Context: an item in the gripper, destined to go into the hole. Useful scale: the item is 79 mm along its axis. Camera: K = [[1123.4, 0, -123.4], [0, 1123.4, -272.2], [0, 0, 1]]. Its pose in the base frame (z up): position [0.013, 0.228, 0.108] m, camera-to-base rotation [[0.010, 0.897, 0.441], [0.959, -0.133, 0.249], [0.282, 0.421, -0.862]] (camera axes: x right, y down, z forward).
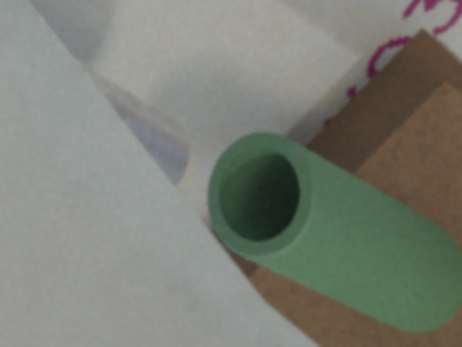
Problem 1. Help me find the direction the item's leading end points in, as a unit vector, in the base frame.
[0.69, 0.73, 0.01]
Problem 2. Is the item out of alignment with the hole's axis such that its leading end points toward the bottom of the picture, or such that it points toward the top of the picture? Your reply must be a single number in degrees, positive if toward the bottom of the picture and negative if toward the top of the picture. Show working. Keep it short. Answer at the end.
Leading end at (159, 158)
10 mm back along its center line: (106, 126)
If it were straight, that would be at (104, 130)
The difference has a component of 3.7 px toward the top of the picture
At about 9.36 px/mm, that's 3.7 / 9.36 = 0.4 mm
Its back end leans asin(0.4 / 10) = 2° that way, so its leading end points toward the bottom of the picture
Final answer: 2
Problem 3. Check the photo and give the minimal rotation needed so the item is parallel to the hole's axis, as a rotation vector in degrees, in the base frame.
[-1, 1, 2]
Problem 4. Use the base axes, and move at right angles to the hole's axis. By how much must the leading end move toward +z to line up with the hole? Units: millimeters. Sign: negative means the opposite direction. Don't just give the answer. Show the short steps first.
Move toward the bottom of the picture ≈ -1.6 mm, along [0.68, -0.60, 0.42]
Move further from the camera ≈ -3.3 mm, along [0.32, -0.28, -0.91]
z: -1.6 × 0.42 + -3.3 × -0.91 = 2.3 mm
Final answer: 2.3
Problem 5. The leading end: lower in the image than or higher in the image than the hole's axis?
lower
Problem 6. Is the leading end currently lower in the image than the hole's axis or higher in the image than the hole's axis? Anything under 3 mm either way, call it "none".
none
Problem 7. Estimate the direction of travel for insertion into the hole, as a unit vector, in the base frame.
[0.66, 0.75, 0.00]
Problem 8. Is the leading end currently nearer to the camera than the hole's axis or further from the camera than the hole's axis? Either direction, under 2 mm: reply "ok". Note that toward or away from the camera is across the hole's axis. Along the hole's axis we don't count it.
further
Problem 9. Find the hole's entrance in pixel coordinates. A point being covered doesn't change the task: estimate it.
(258, 193)
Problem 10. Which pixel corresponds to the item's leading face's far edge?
(137, 146)
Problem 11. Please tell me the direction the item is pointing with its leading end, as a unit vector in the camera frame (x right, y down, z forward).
[0.71, 0.52, 0.47]
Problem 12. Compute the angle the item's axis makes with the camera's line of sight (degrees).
39°
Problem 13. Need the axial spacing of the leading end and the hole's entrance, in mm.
14.1 mm
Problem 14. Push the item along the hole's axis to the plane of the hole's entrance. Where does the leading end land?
(231, 194)
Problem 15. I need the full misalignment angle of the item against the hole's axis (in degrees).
2°
